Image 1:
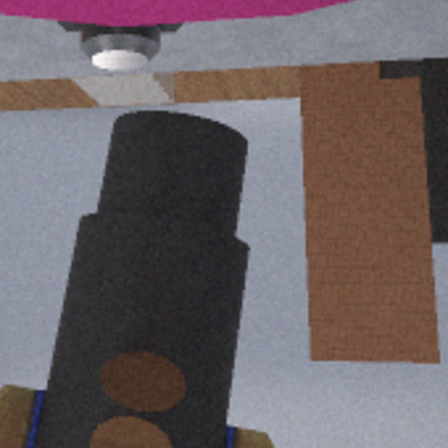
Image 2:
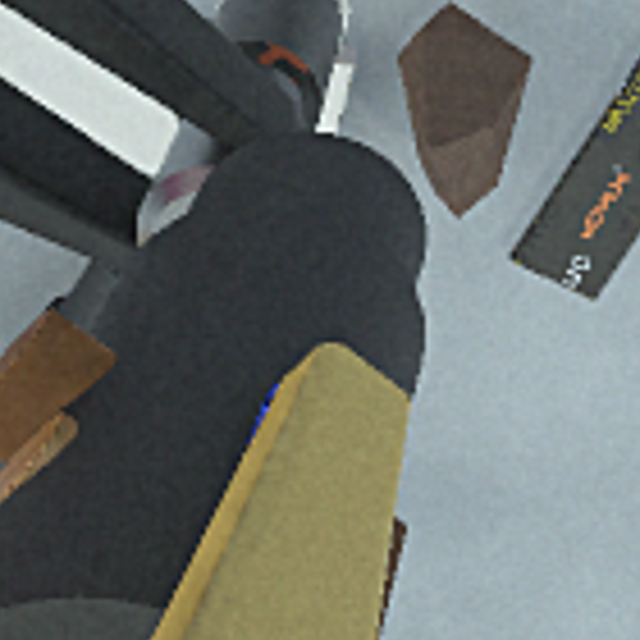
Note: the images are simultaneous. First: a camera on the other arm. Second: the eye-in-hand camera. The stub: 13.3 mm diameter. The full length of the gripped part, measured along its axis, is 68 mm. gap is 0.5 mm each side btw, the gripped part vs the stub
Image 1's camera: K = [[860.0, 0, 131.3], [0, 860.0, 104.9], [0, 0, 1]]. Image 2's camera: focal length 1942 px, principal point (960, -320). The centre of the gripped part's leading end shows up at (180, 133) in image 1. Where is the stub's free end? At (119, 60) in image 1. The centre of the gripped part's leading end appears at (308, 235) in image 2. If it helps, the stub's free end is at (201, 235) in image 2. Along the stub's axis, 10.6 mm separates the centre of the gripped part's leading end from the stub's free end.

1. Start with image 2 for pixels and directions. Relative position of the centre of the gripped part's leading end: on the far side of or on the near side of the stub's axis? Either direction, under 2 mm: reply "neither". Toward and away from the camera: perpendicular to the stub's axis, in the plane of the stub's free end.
Near side
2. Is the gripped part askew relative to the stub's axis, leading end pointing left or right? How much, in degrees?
Right, 4.3 deg
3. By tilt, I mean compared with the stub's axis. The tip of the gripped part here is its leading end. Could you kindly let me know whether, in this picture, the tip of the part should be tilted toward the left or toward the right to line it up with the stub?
The tip should be tilted toward the left.
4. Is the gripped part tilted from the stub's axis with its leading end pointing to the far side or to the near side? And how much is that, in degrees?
Near side, 8.4 deg
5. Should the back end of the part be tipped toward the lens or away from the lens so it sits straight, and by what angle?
Toward the lens, 8.4°
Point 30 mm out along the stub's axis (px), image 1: (117, 242)
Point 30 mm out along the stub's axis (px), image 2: (149, 374)
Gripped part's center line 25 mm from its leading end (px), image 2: (246, 387)
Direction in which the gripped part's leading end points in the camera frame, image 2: [-0.11, -0.24, 0.96]
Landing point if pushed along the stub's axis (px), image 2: (318, 193)
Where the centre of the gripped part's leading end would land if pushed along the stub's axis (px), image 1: (180, 74)
